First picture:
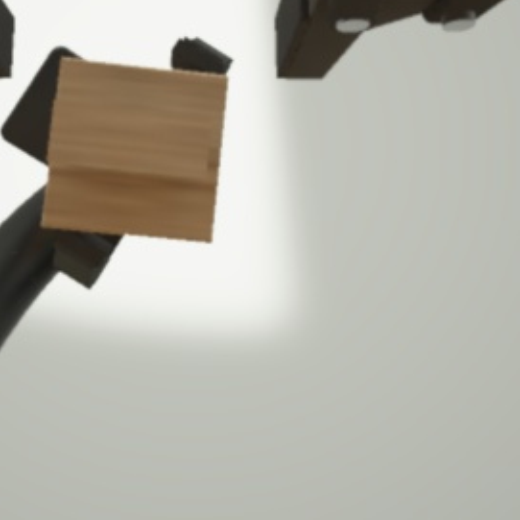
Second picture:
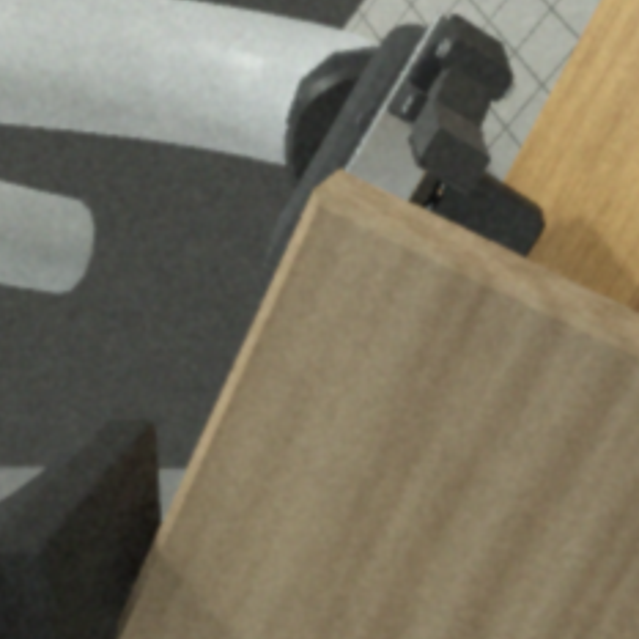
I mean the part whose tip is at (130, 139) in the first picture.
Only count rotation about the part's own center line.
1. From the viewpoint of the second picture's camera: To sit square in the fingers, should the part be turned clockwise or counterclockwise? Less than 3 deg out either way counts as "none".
counterclockwise
